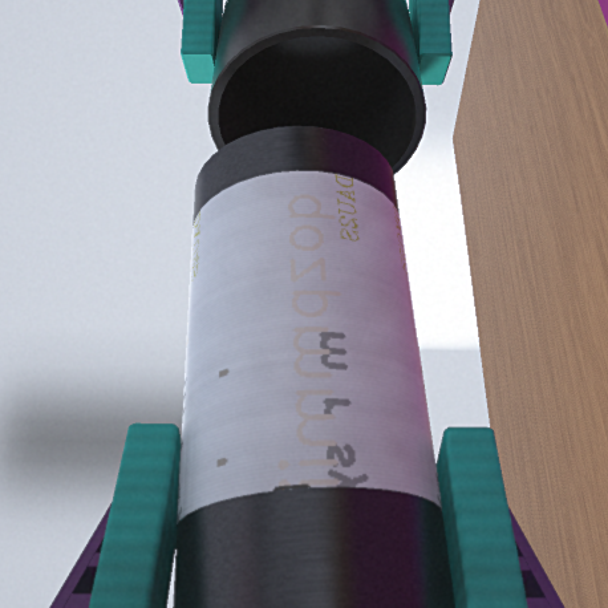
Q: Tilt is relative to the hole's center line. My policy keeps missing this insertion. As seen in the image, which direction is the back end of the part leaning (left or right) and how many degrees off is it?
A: Right, 3 degrees
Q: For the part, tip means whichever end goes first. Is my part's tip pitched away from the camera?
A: No.
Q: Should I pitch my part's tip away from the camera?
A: Yes.
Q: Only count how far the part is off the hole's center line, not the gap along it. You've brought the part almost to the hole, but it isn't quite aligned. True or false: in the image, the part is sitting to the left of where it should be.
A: True
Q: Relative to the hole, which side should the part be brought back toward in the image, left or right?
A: Right
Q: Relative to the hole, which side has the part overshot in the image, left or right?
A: Left
